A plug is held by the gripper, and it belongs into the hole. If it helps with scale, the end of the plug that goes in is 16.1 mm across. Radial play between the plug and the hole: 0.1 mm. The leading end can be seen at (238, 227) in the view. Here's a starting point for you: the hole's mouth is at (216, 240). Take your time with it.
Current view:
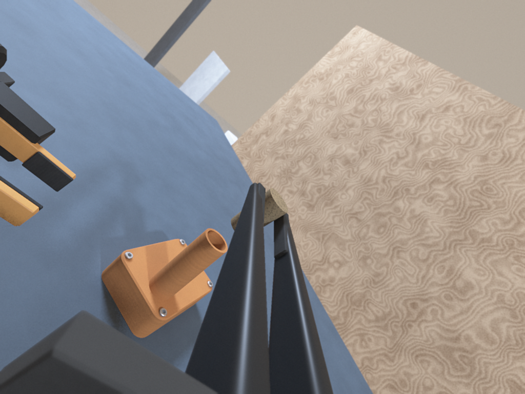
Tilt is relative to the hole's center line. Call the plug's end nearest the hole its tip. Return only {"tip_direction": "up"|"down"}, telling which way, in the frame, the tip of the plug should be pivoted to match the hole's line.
{"tip_direction": "down"}
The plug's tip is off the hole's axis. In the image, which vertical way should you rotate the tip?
Down
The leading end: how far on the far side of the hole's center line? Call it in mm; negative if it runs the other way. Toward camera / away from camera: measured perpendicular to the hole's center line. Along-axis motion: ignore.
-7.7
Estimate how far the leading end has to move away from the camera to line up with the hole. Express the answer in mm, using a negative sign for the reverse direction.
7.7
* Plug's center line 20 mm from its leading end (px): (264, 210)
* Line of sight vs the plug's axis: 64 degrees
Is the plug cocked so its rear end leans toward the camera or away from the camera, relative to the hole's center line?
Toward
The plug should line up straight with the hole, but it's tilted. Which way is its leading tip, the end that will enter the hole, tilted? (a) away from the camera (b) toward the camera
a
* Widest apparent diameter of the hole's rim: 24 px
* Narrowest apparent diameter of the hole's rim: 12 px
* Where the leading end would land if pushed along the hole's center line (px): (215, 247)
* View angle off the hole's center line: 62 degrees
